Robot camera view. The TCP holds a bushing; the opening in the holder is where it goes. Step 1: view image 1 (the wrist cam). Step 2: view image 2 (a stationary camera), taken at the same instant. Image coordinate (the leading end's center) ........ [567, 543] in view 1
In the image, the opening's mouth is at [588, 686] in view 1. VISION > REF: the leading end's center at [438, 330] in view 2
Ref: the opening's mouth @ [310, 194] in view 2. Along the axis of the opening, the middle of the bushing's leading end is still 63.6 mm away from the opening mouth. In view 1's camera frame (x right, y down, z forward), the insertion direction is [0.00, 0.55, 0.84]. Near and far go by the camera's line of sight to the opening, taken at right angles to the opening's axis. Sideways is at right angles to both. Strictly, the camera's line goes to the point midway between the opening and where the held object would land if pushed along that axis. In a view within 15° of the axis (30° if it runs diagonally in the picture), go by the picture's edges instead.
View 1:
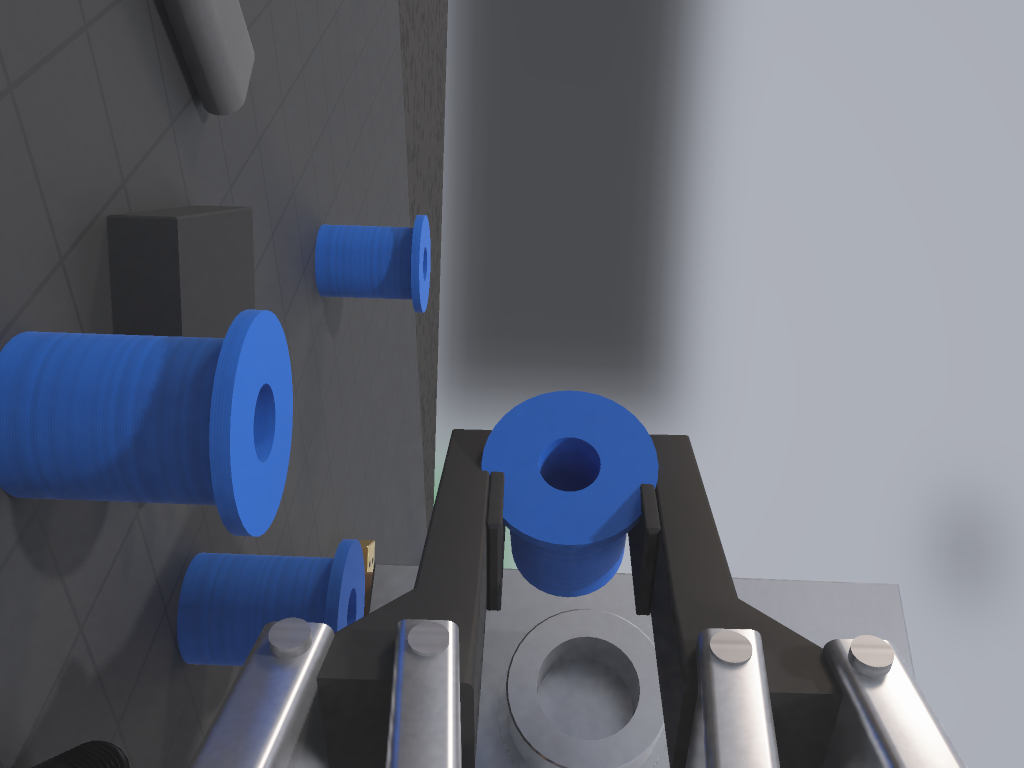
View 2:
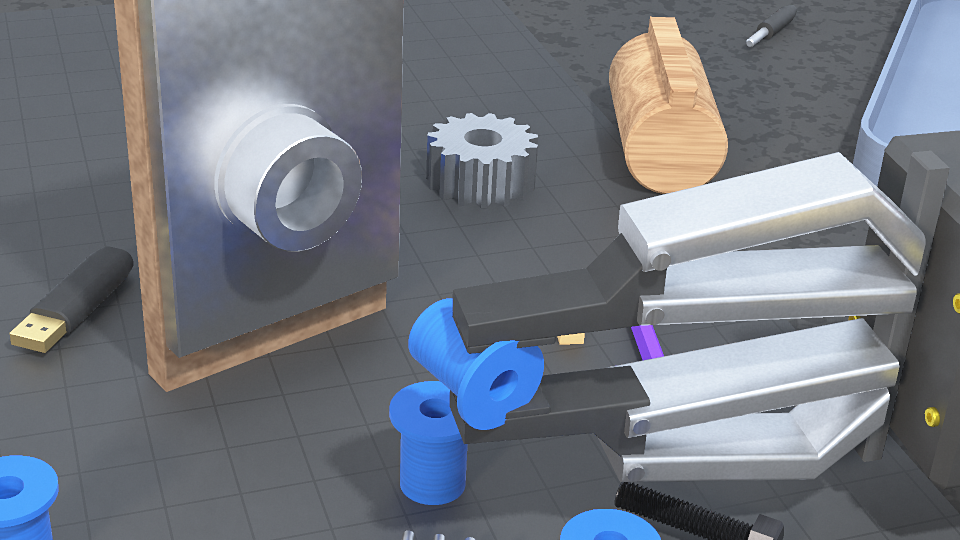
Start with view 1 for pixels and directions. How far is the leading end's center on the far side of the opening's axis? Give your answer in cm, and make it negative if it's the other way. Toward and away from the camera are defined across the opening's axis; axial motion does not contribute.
0.28
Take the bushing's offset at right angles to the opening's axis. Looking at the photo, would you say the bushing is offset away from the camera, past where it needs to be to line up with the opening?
Yes
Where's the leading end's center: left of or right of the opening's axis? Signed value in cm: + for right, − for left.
-0.77
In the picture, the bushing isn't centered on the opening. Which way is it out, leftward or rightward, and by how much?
Leftward, 7.7 mm
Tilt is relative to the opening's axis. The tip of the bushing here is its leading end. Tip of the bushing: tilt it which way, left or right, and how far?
2° to the left
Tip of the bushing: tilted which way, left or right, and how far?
2° to the right
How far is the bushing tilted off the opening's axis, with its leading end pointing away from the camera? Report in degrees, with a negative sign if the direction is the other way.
0
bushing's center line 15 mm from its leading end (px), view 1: [568, 500]
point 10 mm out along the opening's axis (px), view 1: [591, 672]
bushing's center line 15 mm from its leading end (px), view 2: [475, 361]
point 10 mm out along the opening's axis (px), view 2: [330, 209]
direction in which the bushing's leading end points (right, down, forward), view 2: [-0.61, -0.47, 0.64]
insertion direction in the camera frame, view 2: [-0.62, -0.44, 0.65]
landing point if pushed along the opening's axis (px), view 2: [298, 221]
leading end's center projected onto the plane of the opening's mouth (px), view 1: [554, 667]
